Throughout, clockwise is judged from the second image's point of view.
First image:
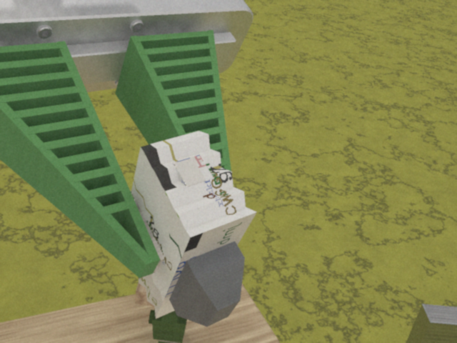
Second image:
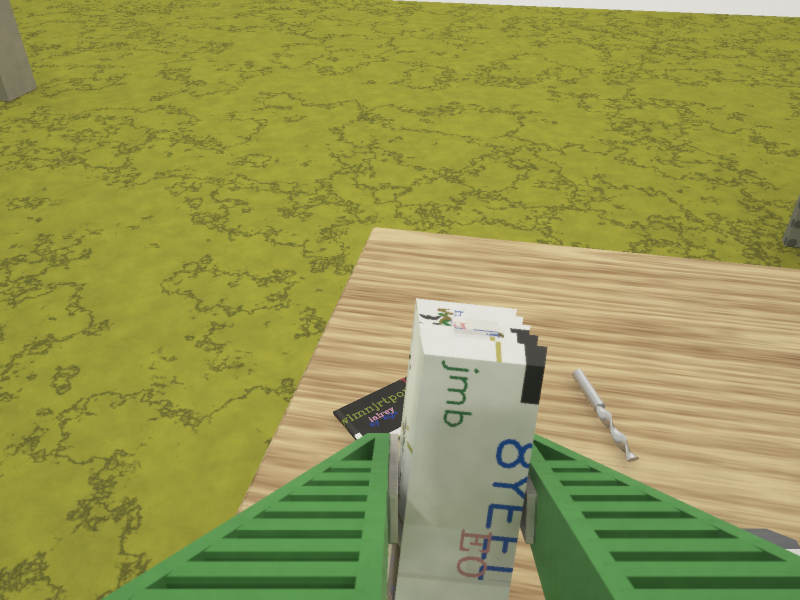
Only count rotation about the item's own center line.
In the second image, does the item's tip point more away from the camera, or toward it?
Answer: Away
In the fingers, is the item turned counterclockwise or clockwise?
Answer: Clockwise
